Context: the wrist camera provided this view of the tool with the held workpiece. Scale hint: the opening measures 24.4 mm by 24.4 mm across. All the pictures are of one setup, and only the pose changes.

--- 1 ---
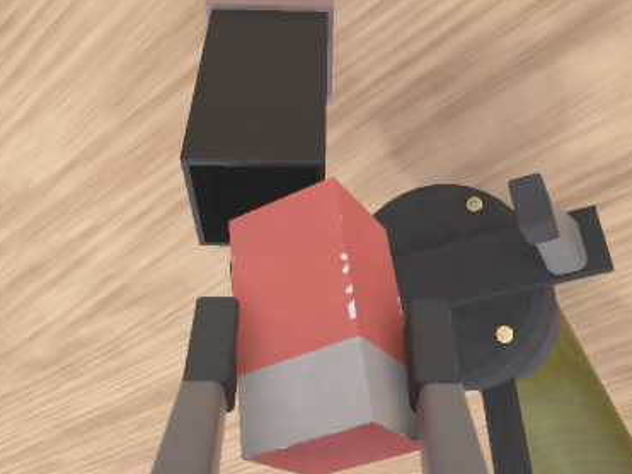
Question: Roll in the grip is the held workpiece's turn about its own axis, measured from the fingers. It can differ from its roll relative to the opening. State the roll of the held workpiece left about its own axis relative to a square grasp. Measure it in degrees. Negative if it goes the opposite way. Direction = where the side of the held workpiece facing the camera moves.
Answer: 29

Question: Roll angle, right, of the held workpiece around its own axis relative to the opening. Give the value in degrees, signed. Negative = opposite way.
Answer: -30

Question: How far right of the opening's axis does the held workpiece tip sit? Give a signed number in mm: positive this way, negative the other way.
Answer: 10.9

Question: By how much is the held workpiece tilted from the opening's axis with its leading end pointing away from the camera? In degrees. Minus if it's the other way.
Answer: -5

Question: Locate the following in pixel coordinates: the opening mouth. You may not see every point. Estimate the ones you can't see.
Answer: x=257, y=207

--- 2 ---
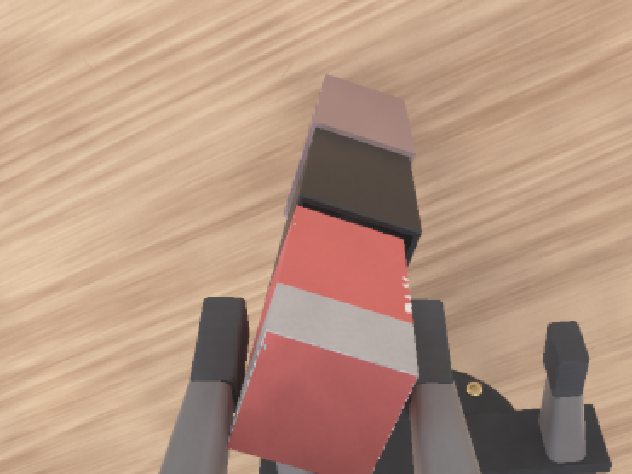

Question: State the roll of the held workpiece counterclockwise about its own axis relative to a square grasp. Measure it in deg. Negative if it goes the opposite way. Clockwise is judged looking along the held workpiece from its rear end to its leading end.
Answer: -17

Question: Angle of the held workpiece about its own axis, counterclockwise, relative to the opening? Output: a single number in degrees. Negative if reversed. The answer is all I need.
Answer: -1

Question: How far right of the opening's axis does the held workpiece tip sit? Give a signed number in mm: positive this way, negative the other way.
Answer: -1.8

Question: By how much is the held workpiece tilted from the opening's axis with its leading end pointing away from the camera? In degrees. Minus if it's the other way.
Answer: 0

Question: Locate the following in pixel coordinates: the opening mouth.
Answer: x=341, y=267

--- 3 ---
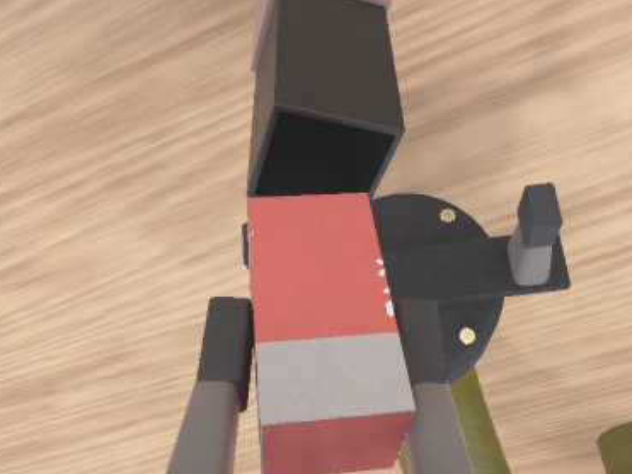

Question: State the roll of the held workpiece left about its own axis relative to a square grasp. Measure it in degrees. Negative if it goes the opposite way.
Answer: -3

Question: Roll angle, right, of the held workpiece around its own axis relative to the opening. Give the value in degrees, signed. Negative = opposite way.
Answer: -13

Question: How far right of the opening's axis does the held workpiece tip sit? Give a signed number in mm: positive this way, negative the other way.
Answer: -3.8

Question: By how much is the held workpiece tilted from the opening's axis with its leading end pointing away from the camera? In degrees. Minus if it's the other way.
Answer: -2

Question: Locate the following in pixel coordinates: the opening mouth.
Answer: x=322, y=166

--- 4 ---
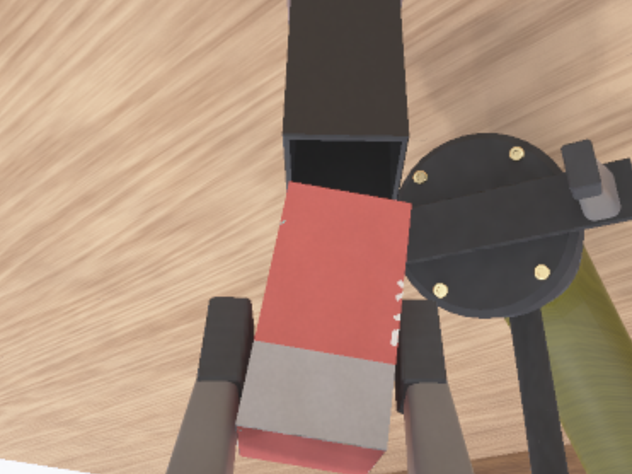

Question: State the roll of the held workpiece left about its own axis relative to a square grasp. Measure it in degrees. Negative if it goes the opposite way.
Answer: -5

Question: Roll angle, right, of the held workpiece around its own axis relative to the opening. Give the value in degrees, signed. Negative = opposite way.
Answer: 5

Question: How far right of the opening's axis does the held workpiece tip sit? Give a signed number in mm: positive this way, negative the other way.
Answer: -0.1

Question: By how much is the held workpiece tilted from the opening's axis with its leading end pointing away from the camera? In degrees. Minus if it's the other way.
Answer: 0

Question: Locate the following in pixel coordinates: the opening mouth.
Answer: x=343, y=173

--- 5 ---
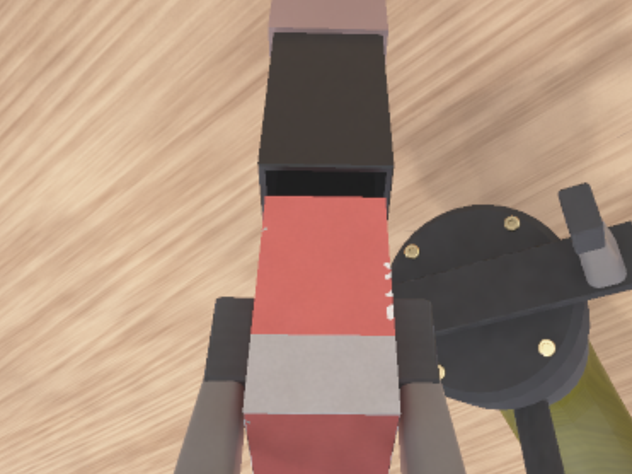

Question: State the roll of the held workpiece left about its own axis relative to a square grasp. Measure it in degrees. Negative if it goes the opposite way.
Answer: 0

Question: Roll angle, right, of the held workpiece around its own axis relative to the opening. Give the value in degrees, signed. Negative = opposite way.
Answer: 0

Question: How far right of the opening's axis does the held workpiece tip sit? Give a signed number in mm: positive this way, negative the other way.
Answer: 0.0

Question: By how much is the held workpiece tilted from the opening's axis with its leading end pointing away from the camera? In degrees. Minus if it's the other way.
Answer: 0

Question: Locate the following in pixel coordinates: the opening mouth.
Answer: x=325, y=212
